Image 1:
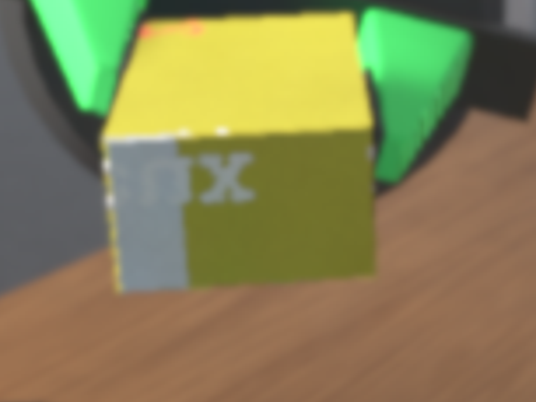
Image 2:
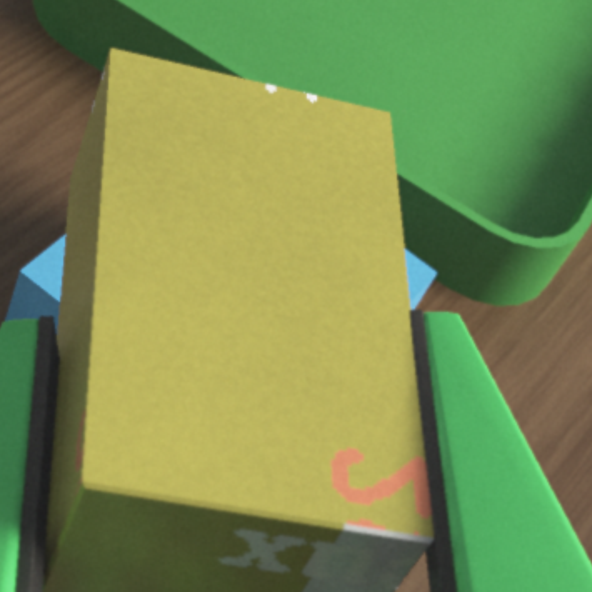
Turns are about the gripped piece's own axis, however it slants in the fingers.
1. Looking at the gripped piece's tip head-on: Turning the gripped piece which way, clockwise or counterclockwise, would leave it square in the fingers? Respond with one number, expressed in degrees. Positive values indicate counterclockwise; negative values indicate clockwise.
-18
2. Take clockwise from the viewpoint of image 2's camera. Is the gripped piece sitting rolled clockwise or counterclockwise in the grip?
Clockwise
